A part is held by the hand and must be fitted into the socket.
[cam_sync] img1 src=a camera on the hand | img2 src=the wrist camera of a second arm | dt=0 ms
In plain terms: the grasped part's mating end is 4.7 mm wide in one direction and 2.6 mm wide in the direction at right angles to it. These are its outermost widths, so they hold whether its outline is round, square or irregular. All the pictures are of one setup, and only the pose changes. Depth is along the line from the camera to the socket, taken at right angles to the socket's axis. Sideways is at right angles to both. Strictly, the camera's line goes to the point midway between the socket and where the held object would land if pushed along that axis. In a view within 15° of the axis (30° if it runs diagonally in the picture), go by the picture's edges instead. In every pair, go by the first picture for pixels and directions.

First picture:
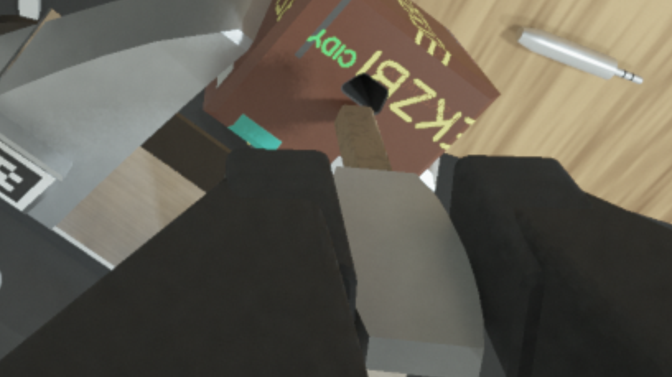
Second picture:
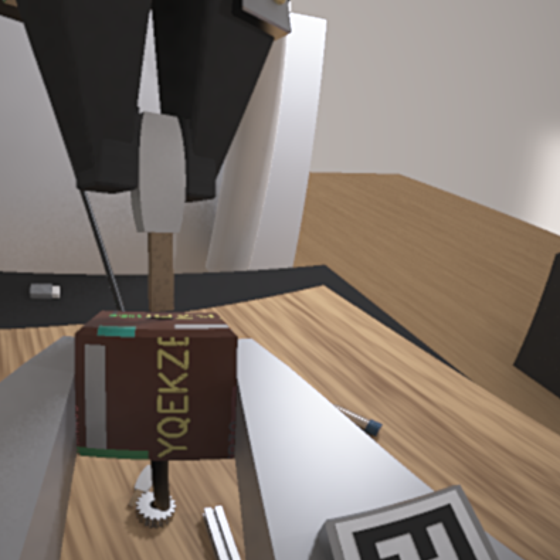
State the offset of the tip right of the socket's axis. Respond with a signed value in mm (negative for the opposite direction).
-2.1
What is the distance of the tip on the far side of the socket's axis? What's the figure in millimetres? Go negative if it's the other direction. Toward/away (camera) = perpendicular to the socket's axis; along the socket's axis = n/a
1.4

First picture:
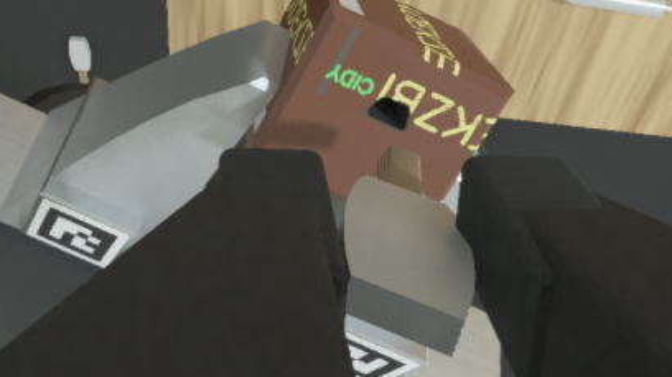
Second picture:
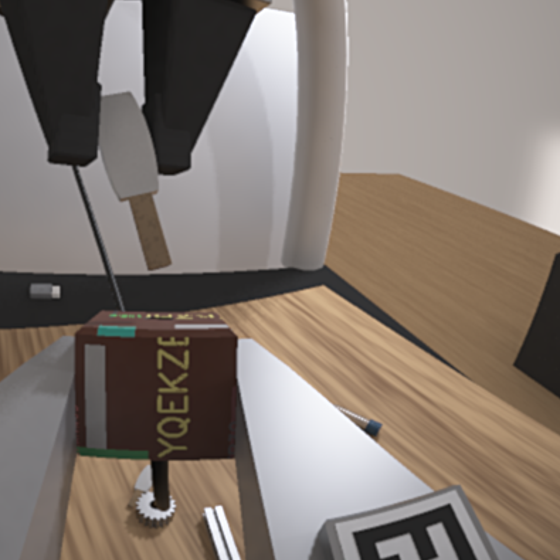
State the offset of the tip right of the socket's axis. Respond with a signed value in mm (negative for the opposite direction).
-1.0
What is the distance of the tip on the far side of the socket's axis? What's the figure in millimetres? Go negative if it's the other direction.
0.8

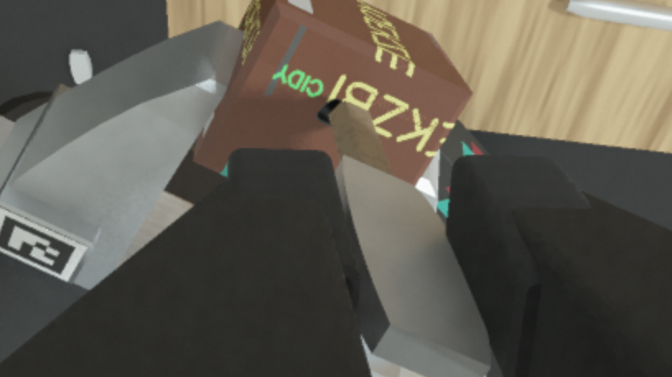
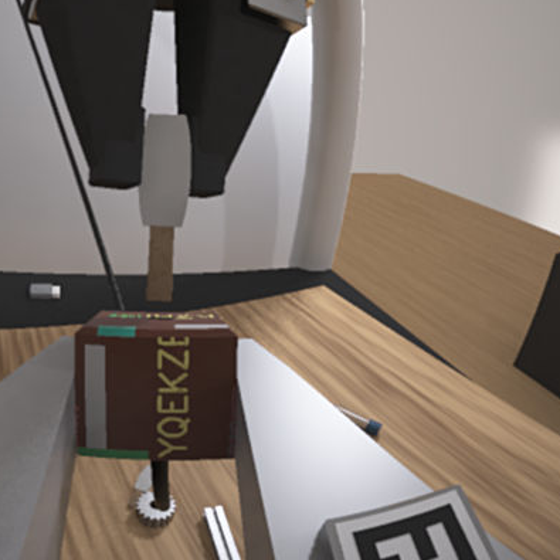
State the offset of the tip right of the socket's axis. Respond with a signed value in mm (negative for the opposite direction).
1.1
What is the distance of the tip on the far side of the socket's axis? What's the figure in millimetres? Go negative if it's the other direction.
-1.5

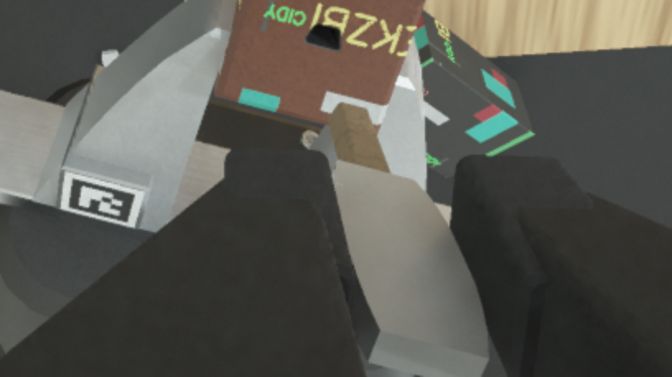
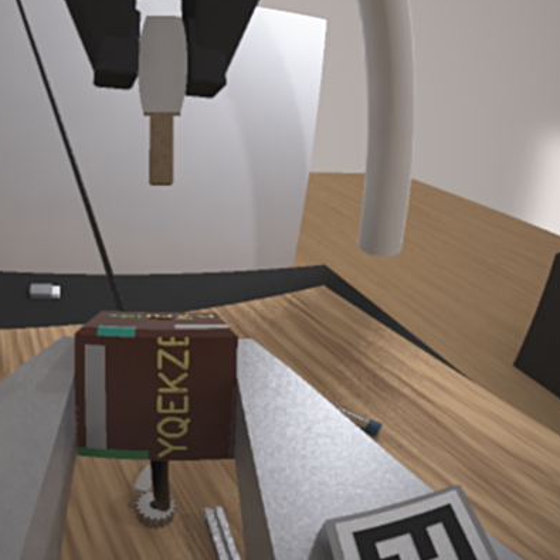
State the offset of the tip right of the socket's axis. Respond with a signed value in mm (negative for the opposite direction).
0.0
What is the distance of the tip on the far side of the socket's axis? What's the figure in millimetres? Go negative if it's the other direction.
0.0

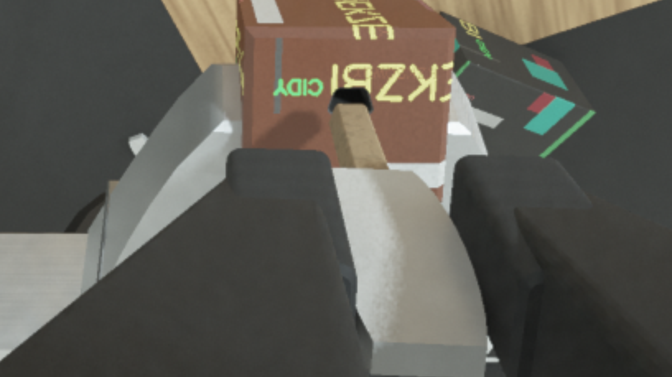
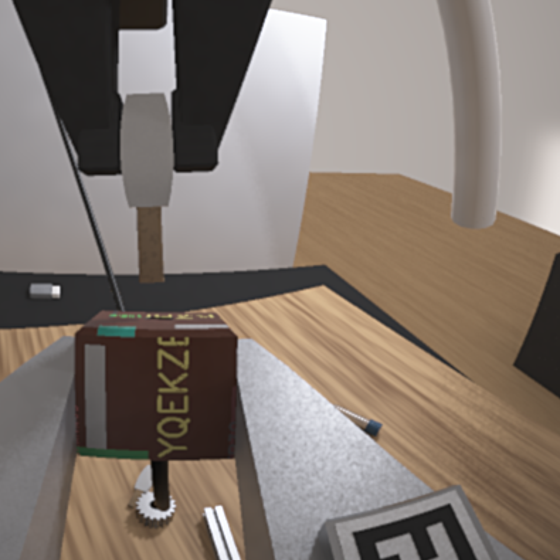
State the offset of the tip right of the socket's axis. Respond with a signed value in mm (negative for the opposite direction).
-0.8
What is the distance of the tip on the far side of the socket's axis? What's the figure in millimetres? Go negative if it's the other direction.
-1.7

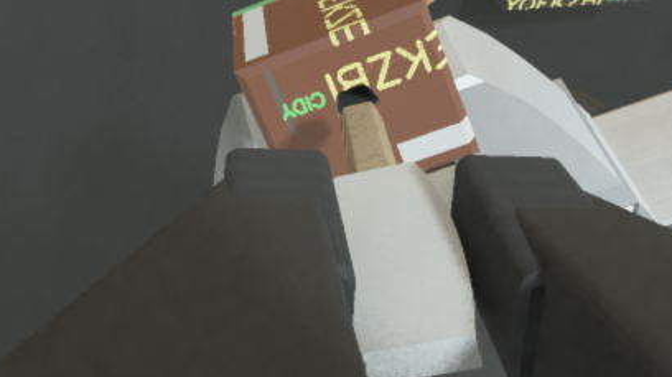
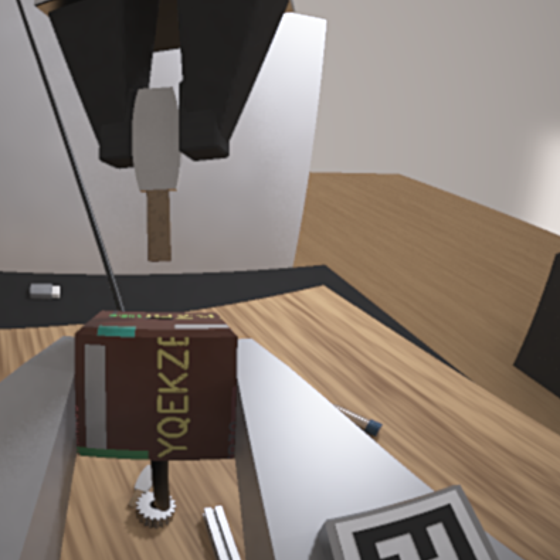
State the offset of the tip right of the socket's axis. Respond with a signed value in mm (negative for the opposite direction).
-0.2
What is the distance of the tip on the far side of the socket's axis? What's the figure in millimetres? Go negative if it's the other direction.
-3.8
